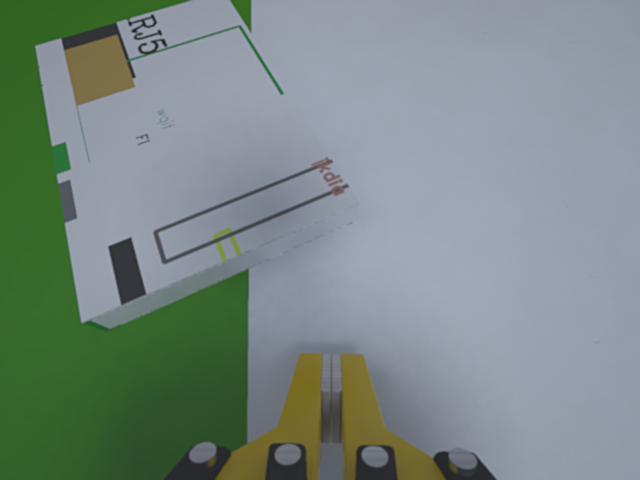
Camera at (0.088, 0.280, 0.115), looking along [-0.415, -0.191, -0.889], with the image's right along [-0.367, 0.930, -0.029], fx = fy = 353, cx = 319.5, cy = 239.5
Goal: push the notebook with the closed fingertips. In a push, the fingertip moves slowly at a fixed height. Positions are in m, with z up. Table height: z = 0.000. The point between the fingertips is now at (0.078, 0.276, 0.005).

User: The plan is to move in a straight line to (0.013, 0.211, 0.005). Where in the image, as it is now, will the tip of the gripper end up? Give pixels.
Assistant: (236, 154)

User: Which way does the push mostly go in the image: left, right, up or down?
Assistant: up

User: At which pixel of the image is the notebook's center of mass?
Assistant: (177, 123)

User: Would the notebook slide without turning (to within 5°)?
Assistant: No
